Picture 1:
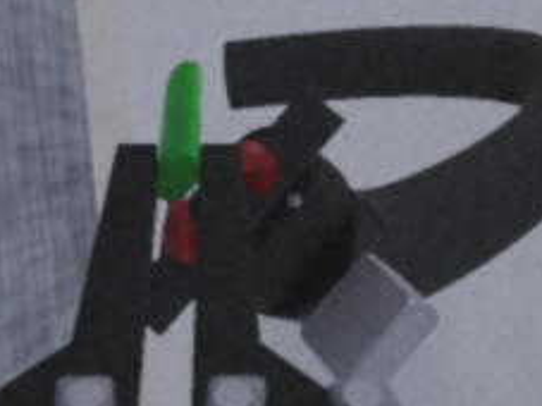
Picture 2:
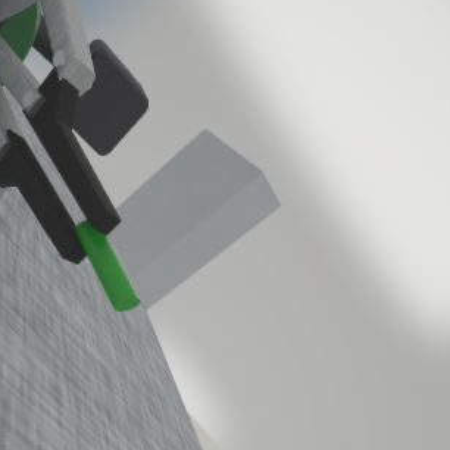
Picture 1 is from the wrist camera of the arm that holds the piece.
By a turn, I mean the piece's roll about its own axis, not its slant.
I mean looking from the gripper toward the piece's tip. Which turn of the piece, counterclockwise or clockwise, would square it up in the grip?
Counterclockwise
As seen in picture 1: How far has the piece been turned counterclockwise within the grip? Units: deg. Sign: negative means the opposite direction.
-30
